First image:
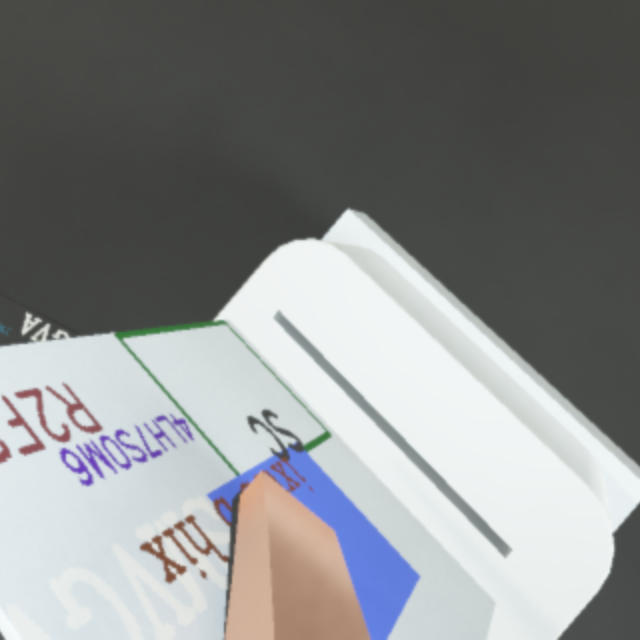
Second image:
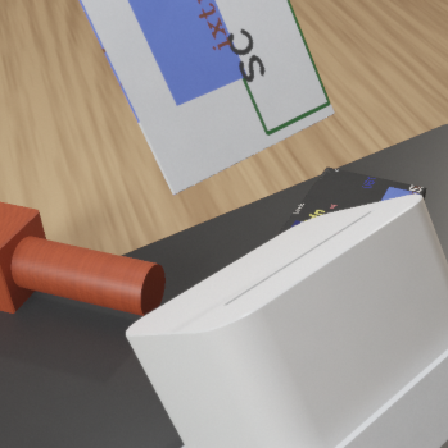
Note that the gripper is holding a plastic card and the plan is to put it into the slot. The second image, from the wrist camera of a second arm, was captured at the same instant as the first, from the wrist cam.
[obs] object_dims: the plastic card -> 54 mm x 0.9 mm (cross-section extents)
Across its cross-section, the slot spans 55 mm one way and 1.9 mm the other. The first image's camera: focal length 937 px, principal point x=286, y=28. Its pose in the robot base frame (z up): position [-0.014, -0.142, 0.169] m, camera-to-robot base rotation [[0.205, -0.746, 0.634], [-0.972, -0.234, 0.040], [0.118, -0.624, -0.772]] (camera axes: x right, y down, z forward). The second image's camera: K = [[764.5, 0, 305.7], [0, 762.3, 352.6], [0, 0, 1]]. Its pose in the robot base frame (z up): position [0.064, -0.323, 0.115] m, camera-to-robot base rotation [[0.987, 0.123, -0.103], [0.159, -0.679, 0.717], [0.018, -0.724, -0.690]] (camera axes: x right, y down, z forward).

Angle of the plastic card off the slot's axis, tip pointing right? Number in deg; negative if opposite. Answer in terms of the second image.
0

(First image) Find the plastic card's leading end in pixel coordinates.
x=351, y=452

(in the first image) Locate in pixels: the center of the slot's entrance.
x=384, y=426

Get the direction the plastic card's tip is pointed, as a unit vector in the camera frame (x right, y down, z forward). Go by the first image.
[0.29, 0.25, 0.93]

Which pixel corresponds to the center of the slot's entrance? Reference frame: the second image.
x=304, y=254

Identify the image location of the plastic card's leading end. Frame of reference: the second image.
x=260, y=151

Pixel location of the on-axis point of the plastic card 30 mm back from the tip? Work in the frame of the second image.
x=206, y=26

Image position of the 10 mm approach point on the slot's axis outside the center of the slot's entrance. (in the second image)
x=288, y=217

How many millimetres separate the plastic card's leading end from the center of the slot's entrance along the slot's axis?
27.3 mm

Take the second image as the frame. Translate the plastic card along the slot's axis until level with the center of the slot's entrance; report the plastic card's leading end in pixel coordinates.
x=305, y=254

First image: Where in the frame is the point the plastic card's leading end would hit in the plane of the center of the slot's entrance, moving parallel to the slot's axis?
x=386, y=425
